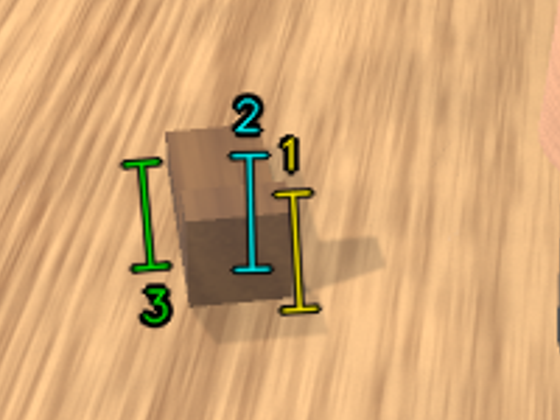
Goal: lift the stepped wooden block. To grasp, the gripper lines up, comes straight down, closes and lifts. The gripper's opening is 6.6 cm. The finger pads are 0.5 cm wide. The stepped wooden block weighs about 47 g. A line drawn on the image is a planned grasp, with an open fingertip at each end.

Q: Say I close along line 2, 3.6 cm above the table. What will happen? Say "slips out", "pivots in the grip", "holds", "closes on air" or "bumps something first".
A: holds
